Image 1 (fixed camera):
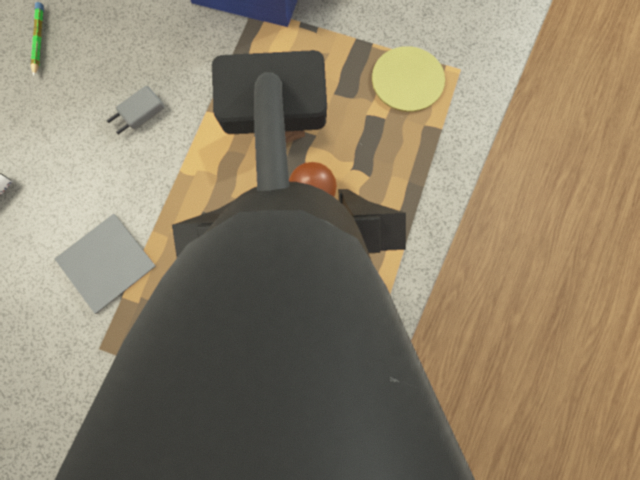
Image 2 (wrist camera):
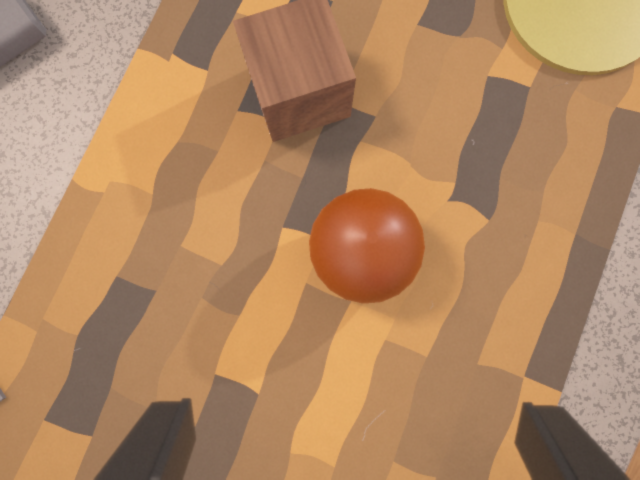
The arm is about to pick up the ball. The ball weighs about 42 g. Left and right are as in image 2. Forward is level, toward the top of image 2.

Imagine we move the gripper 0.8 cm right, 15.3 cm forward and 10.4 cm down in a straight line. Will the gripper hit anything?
Yes.
